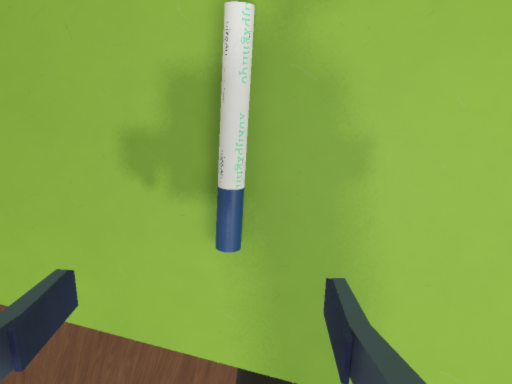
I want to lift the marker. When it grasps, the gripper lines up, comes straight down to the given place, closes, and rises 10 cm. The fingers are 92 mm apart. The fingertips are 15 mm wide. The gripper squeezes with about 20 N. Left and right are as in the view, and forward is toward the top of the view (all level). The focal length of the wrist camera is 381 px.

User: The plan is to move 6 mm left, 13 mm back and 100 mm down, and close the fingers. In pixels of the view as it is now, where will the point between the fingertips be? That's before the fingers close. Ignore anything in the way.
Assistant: (217, 226)

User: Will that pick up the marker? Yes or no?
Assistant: Yes

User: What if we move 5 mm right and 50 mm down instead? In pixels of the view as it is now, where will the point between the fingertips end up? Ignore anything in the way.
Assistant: (226, 239)

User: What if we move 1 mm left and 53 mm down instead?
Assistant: (215, 236)

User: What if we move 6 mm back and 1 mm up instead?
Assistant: (201, 307)

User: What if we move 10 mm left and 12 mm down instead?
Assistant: (178, 276)

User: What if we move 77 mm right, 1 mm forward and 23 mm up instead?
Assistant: (436, 330)

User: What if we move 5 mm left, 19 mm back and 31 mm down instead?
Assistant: (202, 293)

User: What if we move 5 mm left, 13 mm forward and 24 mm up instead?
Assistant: (169, 296)
